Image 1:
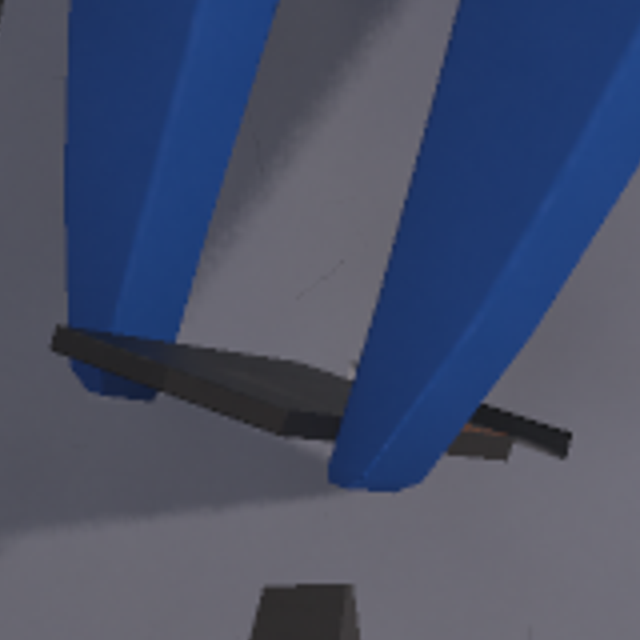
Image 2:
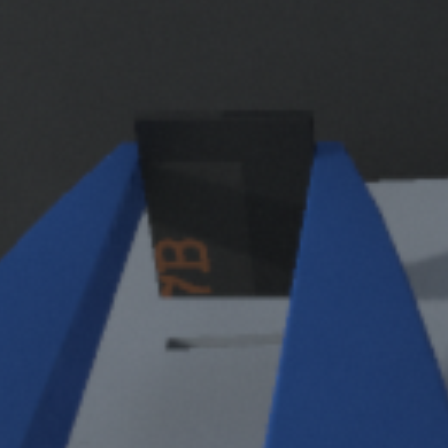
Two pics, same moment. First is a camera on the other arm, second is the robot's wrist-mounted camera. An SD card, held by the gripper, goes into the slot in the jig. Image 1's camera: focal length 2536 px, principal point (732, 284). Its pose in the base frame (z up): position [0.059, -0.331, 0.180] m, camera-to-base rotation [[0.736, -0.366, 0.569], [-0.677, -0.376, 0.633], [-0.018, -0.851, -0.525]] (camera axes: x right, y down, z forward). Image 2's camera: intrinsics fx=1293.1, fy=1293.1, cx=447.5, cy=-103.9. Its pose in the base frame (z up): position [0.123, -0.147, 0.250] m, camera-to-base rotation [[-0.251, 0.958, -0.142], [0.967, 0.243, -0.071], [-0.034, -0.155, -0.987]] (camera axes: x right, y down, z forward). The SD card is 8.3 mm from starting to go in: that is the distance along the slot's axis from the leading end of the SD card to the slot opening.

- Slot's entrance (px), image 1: (455, 409)
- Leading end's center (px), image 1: (402, 410)
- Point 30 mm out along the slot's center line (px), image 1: (253, 415)
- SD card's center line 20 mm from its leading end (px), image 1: (260, 391)
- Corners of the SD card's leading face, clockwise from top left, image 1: (301, 362), (515, 438), (508, 461), (294, 384)
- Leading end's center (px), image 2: (243, 294)
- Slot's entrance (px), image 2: (248, 340)
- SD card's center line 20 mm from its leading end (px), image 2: (230, 185)
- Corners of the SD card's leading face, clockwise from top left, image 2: (163, 289), (325, 288), (324, 298), (160, 299)
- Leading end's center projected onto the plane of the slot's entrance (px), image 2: (249, 340)
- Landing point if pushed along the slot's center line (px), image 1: (453, 409)

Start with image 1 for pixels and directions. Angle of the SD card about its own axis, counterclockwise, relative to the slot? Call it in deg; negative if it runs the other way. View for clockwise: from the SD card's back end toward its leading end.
-1

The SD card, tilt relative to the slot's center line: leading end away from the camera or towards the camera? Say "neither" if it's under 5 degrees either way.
neither

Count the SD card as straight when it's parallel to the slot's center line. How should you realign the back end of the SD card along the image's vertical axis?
Tilt it down

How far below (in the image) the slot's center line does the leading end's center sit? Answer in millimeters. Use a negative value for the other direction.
0.0

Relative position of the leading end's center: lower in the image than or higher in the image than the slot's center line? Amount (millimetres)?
0.0 mm

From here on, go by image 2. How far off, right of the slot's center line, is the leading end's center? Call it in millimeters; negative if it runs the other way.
0.2
